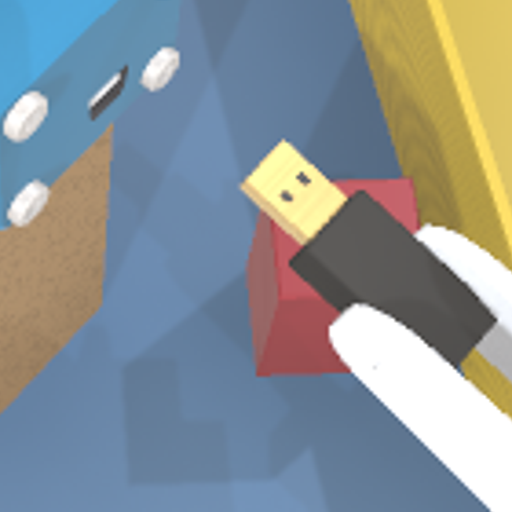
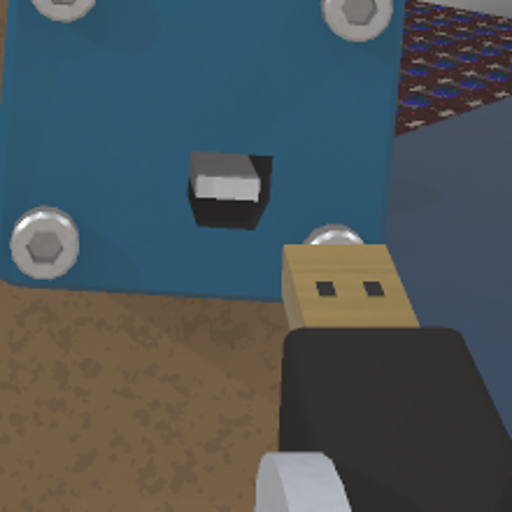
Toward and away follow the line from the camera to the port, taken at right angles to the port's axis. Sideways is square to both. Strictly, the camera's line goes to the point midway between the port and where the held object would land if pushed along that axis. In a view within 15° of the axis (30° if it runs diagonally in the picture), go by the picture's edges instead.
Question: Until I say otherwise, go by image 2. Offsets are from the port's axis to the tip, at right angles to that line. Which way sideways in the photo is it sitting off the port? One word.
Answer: right

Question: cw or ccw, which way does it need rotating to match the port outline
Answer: cw

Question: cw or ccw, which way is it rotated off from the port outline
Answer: ccw

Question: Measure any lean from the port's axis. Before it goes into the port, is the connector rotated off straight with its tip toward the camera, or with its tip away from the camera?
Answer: It's rotated with its tip toward the camera.

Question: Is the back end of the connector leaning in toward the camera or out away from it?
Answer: away

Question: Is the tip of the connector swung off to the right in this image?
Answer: Yes.

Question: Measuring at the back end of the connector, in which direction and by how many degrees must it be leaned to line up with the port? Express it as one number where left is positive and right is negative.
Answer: -7°
